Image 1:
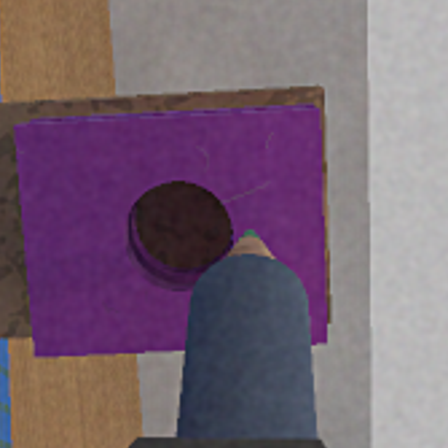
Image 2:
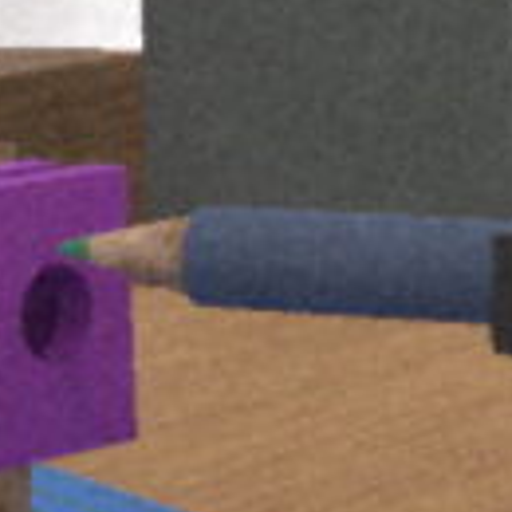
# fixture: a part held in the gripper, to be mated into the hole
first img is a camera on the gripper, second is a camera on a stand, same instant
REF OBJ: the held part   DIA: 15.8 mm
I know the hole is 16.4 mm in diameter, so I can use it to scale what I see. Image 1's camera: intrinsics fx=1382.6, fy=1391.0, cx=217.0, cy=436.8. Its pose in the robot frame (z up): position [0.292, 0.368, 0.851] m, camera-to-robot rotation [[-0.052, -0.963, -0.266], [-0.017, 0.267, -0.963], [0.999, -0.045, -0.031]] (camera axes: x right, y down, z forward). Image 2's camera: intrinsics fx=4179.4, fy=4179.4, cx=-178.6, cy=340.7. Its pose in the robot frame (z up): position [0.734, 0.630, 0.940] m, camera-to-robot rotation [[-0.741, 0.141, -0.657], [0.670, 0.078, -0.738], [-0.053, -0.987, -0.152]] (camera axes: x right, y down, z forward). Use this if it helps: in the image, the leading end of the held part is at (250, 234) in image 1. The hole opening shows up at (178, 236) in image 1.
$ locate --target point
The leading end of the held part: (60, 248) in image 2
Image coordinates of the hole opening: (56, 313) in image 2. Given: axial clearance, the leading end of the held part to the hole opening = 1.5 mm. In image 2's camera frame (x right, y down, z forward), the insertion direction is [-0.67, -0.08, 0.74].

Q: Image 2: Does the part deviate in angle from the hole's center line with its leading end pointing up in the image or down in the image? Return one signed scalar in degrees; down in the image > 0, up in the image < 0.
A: 2
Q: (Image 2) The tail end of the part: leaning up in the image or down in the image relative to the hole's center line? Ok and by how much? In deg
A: 2 deg up
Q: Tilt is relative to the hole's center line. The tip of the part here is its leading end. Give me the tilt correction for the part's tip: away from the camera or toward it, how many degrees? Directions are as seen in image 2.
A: Away from the camera, 15°
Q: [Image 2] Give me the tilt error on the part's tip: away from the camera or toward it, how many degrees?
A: Toward the camera, 15°
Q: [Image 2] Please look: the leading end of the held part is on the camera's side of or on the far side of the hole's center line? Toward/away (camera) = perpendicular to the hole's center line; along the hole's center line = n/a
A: Camera's side
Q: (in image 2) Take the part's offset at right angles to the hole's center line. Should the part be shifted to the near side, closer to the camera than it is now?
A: No
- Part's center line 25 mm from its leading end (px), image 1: (248, 307)
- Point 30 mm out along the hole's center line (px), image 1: (168, 266)
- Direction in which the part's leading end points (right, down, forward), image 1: [0.03, -0.51, 0.86]
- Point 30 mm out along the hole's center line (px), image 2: (194, 328)
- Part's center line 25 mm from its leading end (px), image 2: (200, 256)
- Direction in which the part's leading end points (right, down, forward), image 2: [-0.84, -0.06, 0.54]
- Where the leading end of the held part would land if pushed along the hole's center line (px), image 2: (53, 247)
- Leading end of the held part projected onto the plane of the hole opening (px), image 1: (250, 233)
